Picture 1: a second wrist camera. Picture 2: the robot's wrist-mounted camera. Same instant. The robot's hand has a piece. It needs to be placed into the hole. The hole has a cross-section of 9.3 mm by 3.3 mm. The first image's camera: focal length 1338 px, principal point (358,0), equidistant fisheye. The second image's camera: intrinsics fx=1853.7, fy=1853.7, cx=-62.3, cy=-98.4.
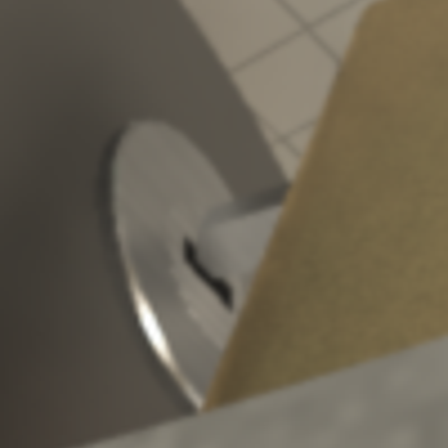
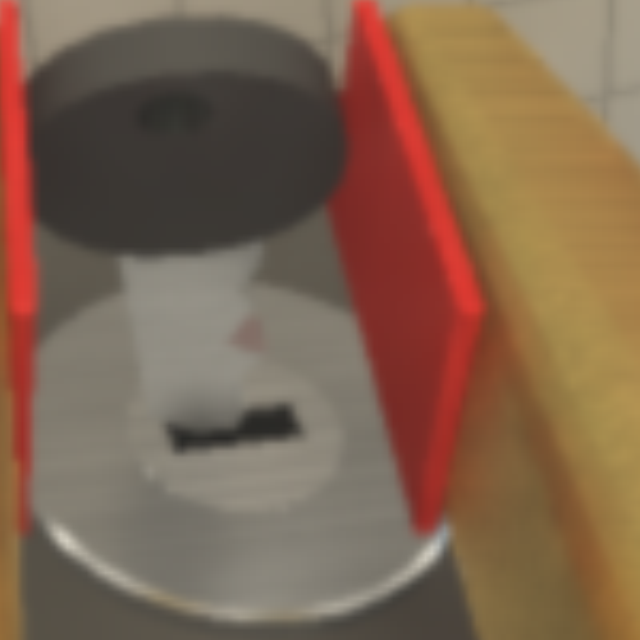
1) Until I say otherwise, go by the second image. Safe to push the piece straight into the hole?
No. Tilt the piece's tail end 6° right and 20° farther from the camera, pivoting on its tip. Roll it 9° counterclockwise, as seen from its tail end. Move the piece 1.4 mm right and 0.5 mm closer to the camera. Then guide it straight in.
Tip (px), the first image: (209,257)
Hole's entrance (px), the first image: (208,275)
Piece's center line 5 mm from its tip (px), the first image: (248,245)
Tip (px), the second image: (213,411)
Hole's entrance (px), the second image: (233,428)
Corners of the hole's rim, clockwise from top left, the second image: (161,419), (290,403), (306,438), (174,454)
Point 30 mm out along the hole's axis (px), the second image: (270,69)
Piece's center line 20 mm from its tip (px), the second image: (194,263)
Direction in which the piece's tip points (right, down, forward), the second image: [0.17, 0.65, 0.74]
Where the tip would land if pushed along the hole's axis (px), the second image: (212,420)
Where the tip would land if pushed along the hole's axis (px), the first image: (201,260)
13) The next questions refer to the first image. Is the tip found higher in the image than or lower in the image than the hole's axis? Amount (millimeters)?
1.5 mm higher
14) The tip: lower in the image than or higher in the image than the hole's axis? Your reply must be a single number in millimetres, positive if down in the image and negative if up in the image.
-1.5
